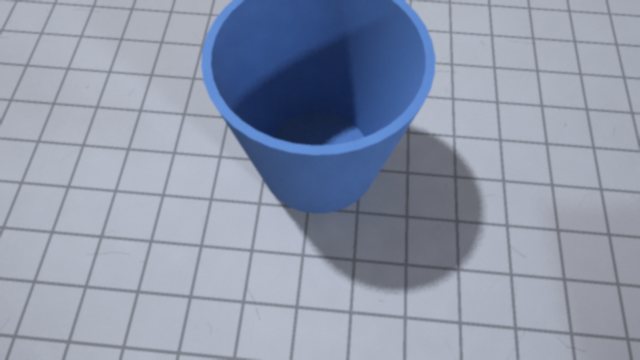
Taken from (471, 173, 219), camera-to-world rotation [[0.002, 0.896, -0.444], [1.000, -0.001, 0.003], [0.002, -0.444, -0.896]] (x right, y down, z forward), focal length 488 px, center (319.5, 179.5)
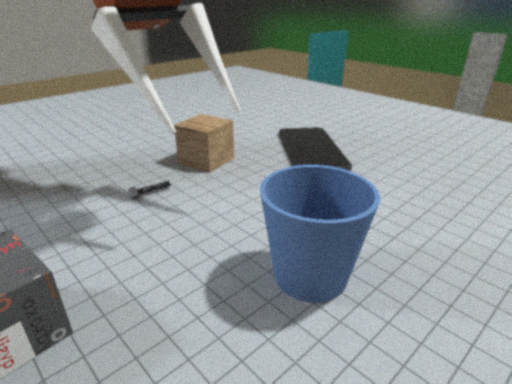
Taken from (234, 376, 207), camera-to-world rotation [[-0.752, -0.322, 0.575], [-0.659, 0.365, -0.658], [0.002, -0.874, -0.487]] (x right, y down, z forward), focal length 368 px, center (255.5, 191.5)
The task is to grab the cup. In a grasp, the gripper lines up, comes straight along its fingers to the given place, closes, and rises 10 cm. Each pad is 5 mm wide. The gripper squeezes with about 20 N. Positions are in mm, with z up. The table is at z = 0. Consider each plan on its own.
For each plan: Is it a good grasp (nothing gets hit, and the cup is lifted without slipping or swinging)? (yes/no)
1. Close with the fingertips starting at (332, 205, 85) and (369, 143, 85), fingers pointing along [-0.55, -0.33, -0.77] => no
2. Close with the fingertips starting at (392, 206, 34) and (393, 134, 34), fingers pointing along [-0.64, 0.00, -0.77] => no
